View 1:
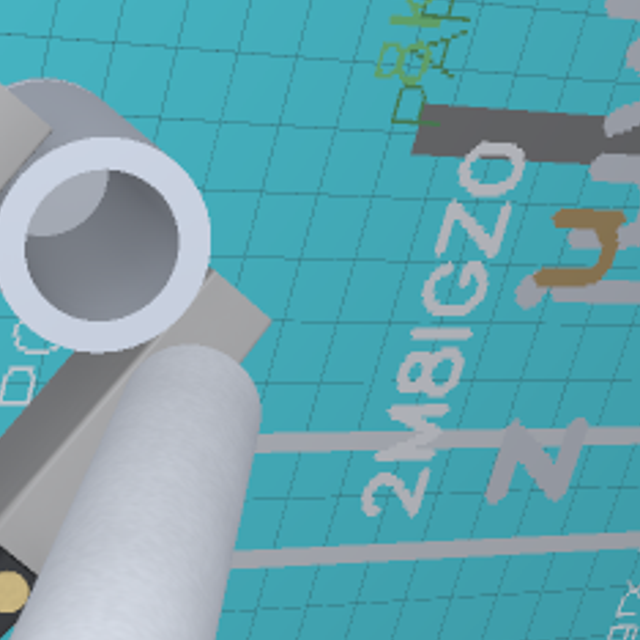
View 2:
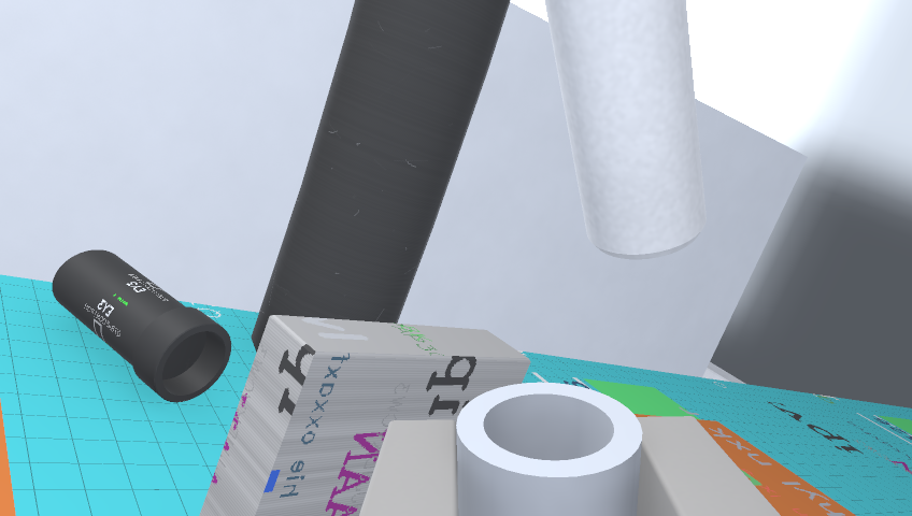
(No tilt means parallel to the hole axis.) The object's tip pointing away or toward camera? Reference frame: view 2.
away
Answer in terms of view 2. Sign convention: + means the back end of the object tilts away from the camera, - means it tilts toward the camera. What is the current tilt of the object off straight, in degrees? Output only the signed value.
-14
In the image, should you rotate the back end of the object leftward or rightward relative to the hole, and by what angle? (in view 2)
Rightward, 11°
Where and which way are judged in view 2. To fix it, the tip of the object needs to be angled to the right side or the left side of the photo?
It needs to be angled to the left side.
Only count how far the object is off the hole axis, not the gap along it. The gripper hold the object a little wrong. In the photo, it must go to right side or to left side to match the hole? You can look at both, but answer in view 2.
Left side
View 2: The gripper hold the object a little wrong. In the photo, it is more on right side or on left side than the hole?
Right side
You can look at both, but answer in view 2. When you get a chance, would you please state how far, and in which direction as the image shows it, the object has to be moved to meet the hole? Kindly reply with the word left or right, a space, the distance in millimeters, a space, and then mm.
left 10 mm
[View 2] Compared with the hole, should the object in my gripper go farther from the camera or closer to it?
It should go farther from the camera.
